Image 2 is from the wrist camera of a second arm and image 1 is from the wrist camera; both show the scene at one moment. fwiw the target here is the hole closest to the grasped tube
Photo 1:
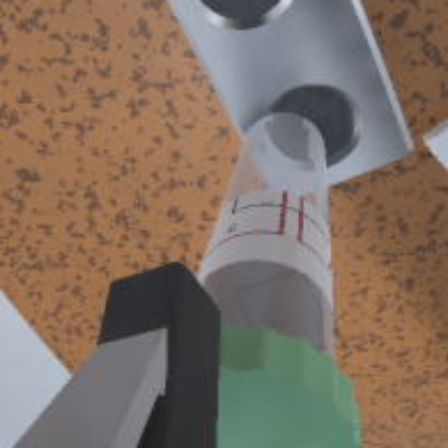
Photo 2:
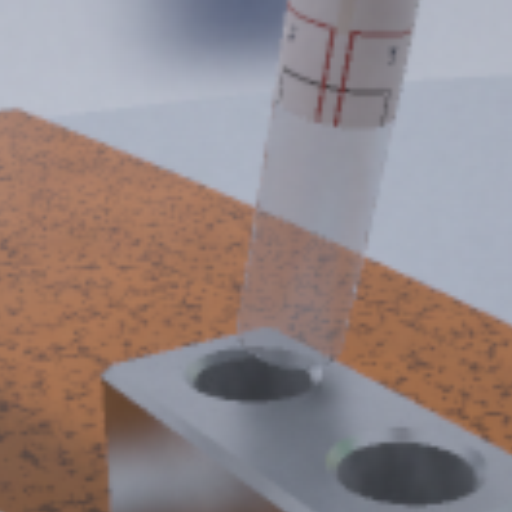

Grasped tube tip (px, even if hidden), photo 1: [283, 150]
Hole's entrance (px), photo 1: [312, 129]
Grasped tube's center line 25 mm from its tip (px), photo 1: [279, 186]
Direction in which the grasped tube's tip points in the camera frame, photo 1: [0.11, -0.20, 0.97]
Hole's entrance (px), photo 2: [253, 372]
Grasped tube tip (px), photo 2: [289, 340]
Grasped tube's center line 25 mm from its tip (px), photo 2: [309, 236]
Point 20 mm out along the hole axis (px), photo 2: [252, 280]
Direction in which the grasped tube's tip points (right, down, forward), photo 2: [-0.09, 0.75, 0.65]
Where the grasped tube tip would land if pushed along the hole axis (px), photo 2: [289, 363]
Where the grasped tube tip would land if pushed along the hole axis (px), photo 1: [282, 140]

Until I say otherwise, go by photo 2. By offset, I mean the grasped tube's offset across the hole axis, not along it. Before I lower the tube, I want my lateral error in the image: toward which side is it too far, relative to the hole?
The right.

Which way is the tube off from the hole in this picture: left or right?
right

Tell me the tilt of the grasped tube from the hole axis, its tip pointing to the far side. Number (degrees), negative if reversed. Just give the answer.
13

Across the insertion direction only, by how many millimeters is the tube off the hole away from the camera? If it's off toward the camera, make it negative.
+5.0 mm

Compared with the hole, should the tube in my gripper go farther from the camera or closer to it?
It should go closer to the camera.

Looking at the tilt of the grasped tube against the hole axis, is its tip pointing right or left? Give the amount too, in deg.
9° left

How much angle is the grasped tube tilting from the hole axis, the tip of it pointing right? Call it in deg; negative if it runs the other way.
-9

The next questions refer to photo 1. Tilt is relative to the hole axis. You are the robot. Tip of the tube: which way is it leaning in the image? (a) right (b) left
a

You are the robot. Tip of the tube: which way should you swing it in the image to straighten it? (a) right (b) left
b
